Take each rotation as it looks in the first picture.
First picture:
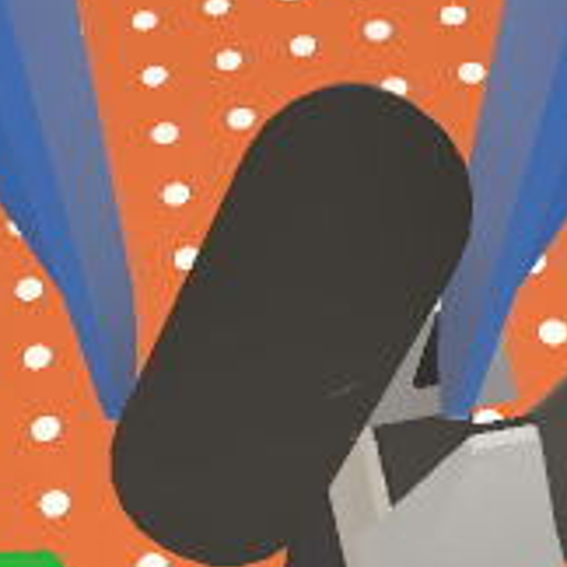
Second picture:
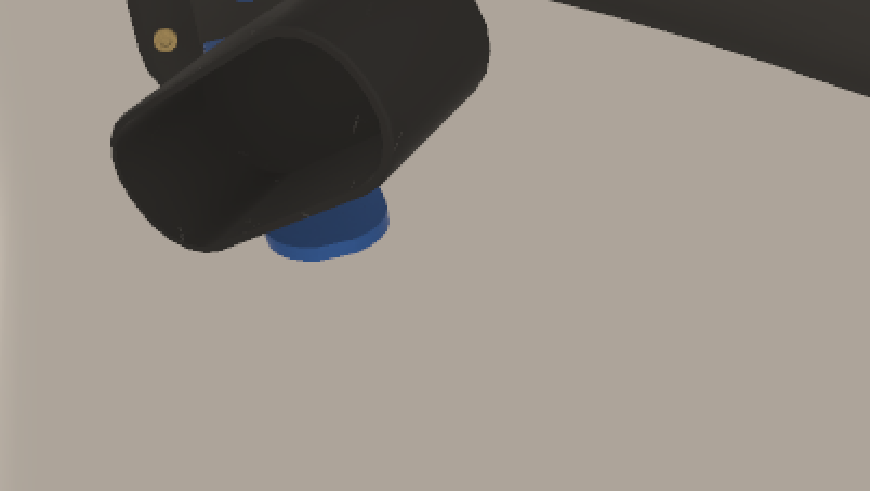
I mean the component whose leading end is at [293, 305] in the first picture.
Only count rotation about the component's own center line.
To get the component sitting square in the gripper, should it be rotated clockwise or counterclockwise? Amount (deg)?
Counterclockwise, 27°

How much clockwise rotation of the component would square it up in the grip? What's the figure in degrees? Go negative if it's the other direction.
-27
